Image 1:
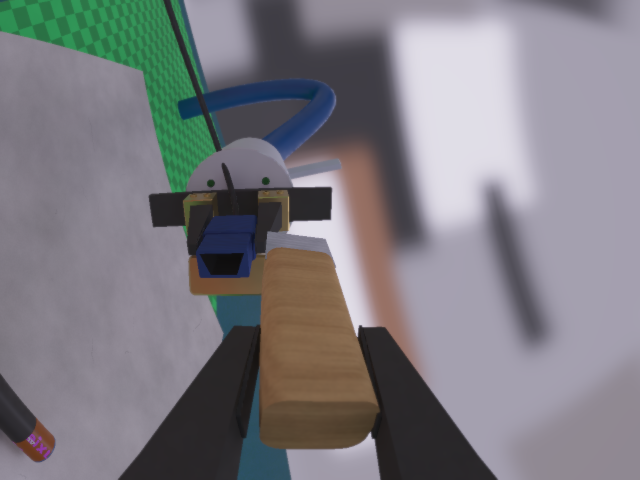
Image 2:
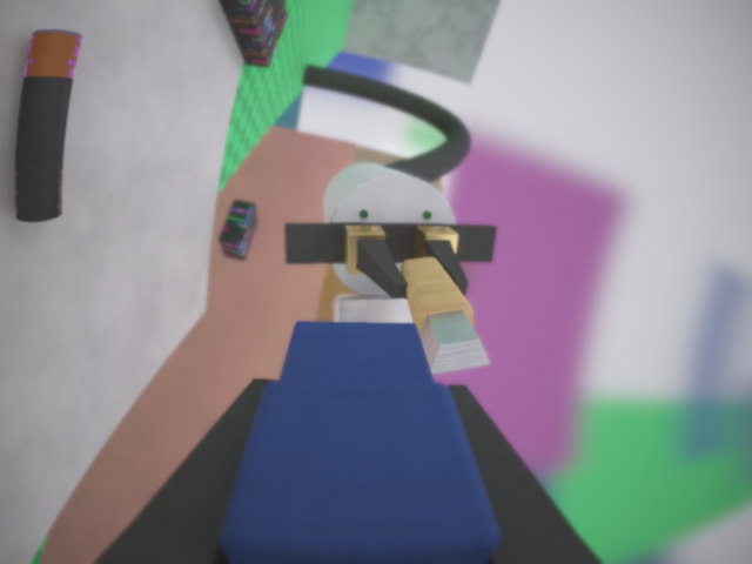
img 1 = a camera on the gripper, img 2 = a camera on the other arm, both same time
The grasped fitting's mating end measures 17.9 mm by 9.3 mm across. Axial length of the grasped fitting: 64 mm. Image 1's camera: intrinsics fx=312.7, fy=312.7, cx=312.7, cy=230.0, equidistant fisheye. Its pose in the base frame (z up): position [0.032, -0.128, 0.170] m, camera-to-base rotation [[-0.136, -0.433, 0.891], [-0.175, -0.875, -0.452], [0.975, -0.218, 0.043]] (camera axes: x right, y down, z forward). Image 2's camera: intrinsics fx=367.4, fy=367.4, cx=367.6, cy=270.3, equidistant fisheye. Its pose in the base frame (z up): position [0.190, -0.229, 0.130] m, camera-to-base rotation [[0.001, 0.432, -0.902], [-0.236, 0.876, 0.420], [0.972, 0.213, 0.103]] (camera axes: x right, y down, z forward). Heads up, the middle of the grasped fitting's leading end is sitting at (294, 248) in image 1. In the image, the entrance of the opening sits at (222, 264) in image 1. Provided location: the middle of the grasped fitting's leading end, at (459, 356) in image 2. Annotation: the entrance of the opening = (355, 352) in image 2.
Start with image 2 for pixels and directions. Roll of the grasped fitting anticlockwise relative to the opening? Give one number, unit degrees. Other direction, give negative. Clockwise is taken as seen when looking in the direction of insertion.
-9
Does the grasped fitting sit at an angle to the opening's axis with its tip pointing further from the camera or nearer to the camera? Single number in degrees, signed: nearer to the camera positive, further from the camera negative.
0
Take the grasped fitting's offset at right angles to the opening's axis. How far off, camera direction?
24.6 mm too far from the camera.
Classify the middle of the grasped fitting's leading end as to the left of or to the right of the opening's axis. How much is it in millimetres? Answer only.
Right, 21.1 mm
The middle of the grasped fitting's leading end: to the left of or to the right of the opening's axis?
Right
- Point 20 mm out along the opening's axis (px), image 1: (213, 290)
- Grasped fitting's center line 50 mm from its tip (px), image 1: (309, 363)
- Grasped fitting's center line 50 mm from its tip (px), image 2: (425, 284)
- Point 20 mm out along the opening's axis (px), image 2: (354, 304)
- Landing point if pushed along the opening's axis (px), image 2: (486, 414)
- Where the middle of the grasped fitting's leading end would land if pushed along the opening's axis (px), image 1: (291, 223)
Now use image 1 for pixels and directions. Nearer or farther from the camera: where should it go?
farther
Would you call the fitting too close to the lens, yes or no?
Yes
